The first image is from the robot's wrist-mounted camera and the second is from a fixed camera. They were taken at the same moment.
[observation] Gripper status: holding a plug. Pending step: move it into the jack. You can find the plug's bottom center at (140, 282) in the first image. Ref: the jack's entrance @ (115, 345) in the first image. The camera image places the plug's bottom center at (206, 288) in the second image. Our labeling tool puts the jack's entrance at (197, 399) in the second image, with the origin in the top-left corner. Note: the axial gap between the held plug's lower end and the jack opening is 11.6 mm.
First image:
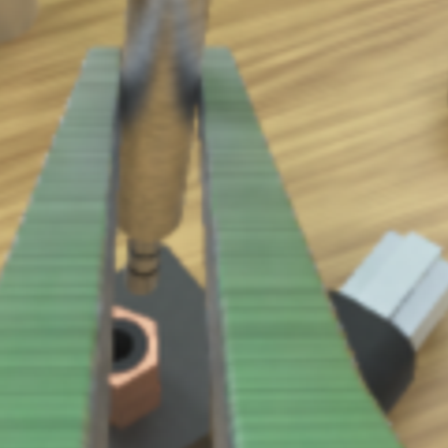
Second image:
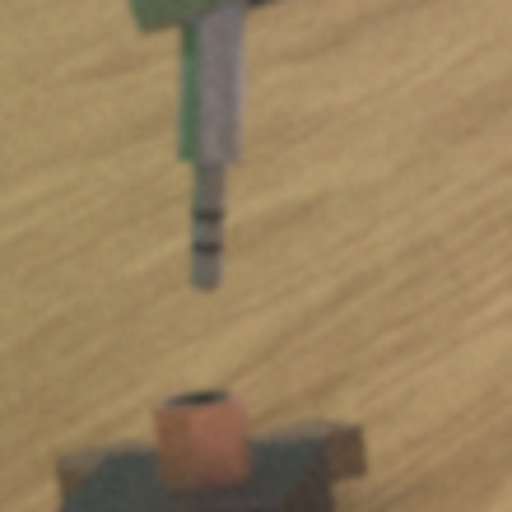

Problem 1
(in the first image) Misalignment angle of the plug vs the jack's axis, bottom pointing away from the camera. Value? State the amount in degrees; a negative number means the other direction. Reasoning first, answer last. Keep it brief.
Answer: Bottom at (140, 282)
30 mm back along its center line: (157, 117)
If it were straight, that would be at (124, 91)
The difference has a component of 26.8 px closer to the camera
At about 8.14 px/mm, that's 26.8 / 8.14 = 3.3 mm
Its upper end leans asin(3.3 / 30) = 6° that way, so its bottom points farther from the camera
So: 6

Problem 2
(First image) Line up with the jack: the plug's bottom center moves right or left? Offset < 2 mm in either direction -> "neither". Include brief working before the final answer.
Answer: Bottom at (140, 282), jack at (115, 345)
Gap along the axis ≈ 11.6 mm
Pushed straight in, it lands at (146, 344)
Its miss has a component of 30.2 px right
Scale that way ≈ 9.02 px/mm
Offset = 30.2 / 9.02 = 3.3 mm
So: left
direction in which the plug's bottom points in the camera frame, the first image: [-0.09, 0.64, 0.76]
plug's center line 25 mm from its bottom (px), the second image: (211, 59)
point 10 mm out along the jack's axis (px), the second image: (186, 309)
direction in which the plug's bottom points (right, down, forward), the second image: [-0.06, 0.98, 0.18]
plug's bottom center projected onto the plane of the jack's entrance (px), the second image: (218, 392)
